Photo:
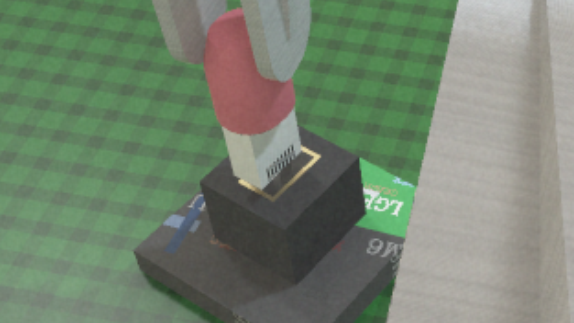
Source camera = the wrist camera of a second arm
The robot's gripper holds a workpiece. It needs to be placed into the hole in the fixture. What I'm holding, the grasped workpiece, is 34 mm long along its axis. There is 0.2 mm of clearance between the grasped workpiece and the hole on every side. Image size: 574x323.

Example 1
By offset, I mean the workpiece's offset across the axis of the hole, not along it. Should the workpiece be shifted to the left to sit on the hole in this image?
No
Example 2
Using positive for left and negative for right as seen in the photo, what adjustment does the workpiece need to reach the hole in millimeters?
-1.8 mm
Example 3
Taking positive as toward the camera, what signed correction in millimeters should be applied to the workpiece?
-1.4 mm
